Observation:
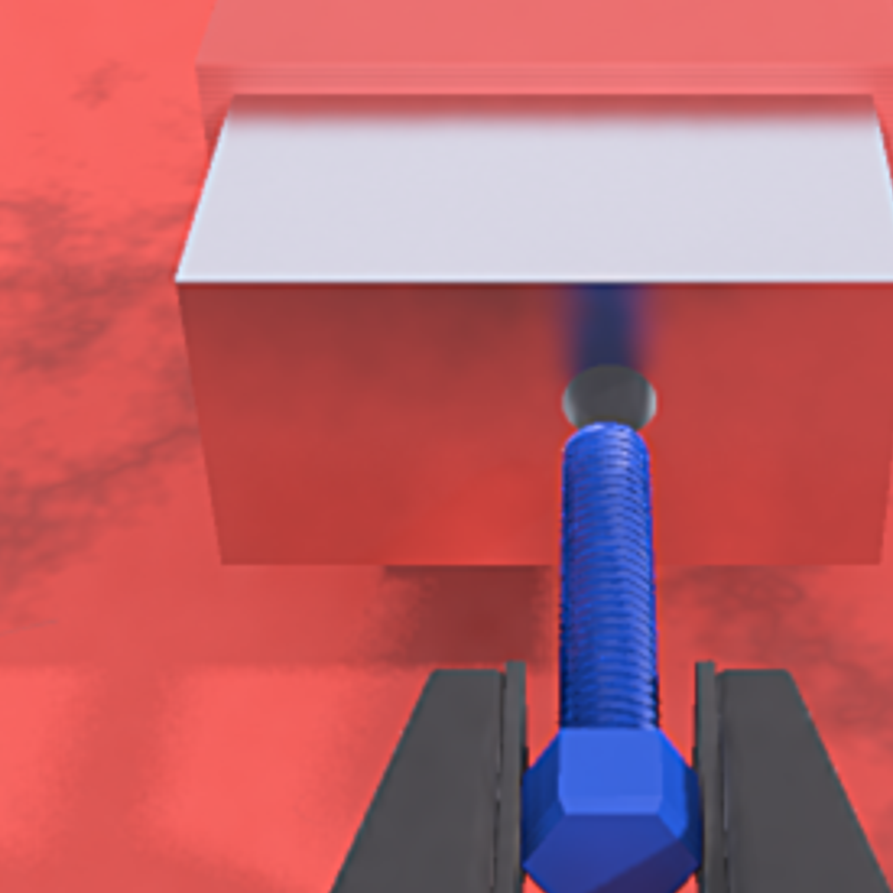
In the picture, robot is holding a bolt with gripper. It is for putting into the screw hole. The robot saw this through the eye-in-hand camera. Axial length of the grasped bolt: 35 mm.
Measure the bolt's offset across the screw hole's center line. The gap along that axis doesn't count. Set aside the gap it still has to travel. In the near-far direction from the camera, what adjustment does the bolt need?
Move it nearer the camera.
